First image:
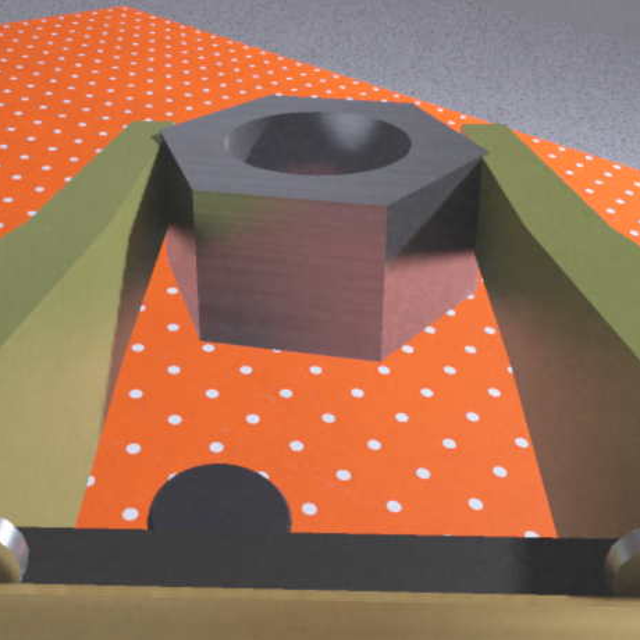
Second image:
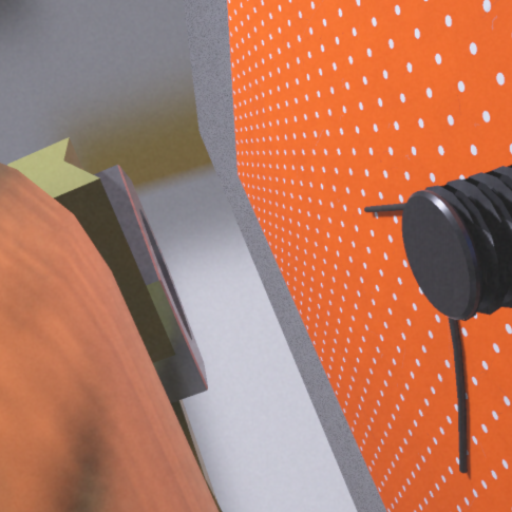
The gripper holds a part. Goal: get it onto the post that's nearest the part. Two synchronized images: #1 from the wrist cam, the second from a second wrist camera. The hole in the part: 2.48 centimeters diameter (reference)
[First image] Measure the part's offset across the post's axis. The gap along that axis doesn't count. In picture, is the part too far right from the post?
Yes
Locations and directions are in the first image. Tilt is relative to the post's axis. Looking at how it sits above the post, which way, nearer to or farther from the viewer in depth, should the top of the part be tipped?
Toward the viewer
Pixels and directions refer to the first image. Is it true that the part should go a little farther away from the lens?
No
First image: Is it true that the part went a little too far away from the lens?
Yes
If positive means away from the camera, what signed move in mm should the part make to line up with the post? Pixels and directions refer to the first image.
-1 mm
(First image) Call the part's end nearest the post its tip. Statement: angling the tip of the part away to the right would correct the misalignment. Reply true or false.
false
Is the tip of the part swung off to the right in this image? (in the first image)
Yes.
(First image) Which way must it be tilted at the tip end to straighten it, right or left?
left
